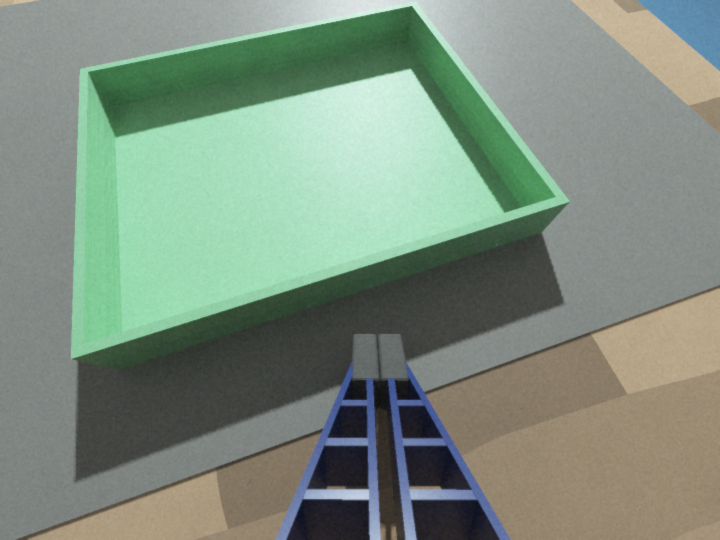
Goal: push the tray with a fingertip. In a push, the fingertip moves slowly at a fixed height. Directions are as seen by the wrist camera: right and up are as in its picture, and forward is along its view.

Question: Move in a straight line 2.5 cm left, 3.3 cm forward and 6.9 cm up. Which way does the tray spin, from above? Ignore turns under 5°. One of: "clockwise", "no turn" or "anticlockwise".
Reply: no turn

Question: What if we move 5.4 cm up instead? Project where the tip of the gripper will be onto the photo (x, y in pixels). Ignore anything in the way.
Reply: [376, 209]

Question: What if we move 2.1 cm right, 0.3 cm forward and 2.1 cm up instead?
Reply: [427, 293]

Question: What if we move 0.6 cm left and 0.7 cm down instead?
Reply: [362, 364]

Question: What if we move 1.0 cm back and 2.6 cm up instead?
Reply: [378, 284]
